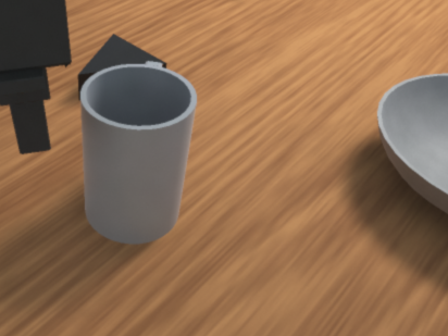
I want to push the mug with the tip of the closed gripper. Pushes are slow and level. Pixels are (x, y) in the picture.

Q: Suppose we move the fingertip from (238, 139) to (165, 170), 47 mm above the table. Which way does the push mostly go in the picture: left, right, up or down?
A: left

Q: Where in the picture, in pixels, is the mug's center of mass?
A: (136, 157)

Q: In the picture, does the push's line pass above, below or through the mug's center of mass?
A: Below it

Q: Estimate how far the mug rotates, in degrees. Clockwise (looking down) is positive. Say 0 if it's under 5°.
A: 22
